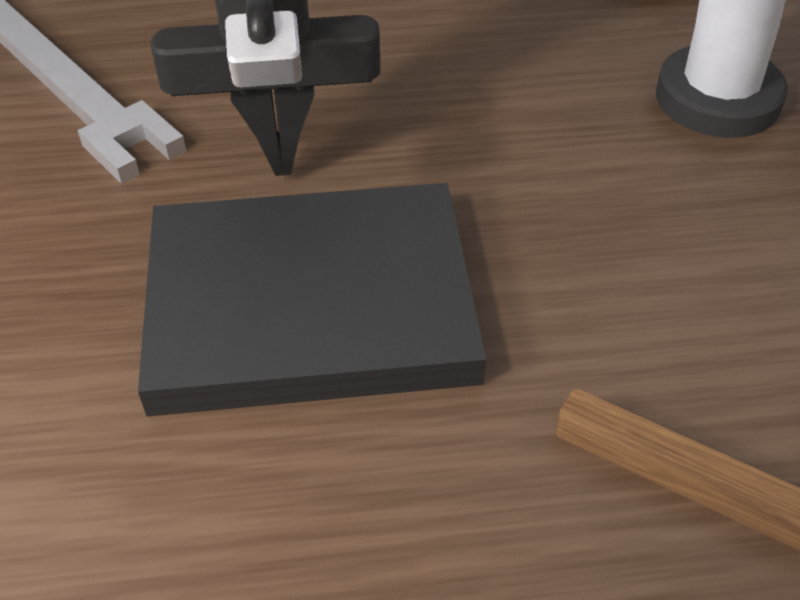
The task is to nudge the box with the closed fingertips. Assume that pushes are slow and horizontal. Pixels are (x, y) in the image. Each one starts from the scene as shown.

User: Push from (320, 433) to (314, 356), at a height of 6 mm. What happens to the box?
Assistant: It slides along with almost no turn.

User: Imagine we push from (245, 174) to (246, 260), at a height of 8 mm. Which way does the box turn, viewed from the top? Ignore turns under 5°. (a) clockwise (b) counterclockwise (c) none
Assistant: b

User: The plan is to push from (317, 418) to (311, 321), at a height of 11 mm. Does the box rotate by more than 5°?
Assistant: No.
